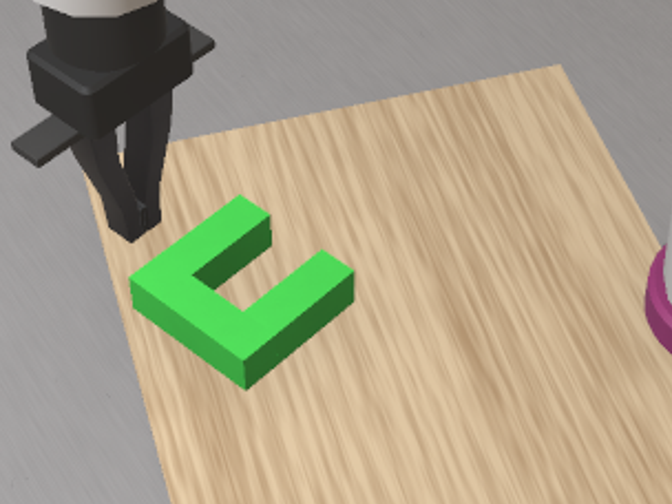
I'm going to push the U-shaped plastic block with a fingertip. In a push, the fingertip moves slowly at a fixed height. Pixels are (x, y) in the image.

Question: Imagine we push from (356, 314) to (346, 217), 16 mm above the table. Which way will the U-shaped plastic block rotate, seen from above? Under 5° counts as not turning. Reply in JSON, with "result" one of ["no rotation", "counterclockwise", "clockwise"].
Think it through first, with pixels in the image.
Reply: In the image, it goes mostly up.
The center of mass is at (235, 295). Projected to the push's height, it's at (234, 290).
The push's line passes right of the center of mass.
Pushing up, right of the center of mass, turns it counterclockwise.
Answer: {"result": "counterclockwise"}
